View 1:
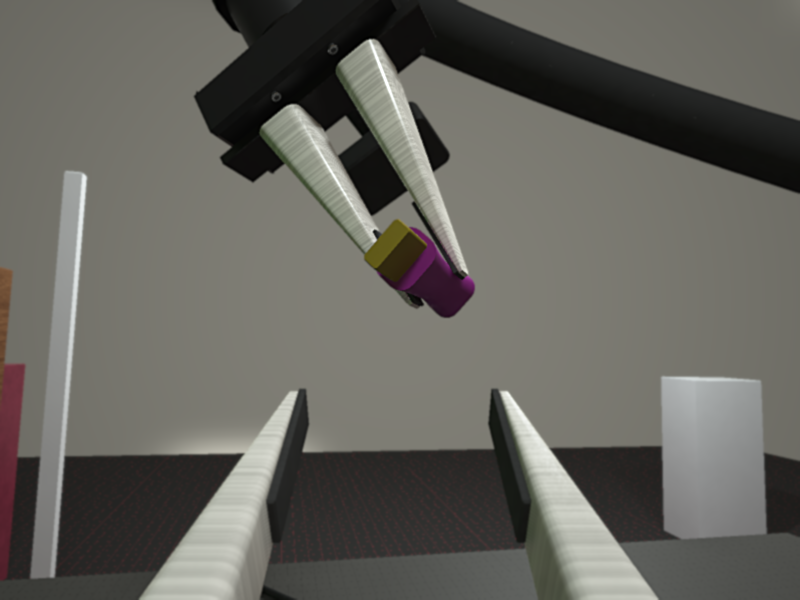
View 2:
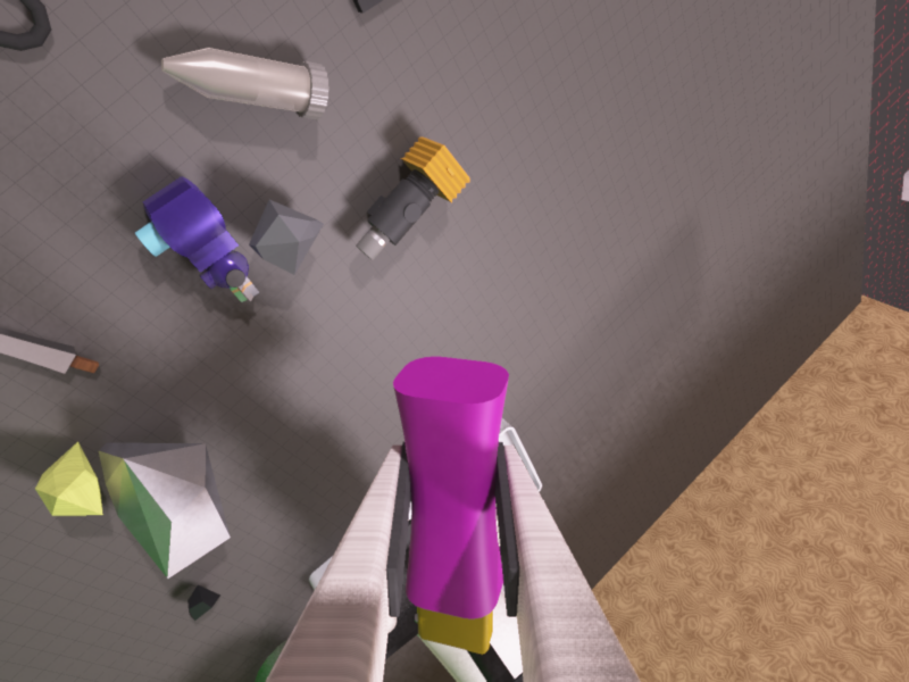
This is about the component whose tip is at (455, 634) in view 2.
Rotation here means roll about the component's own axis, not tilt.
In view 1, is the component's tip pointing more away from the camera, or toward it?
toward
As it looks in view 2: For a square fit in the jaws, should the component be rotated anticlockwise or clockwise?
anticlockwise
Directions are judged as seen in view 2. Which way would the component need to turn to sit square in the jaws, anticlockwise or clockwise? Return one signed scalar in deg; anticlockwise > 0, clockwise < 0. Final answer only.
+16
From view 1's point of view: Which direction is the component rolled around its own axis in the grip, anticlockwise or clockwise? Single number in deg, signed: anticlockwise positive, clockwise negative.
+16
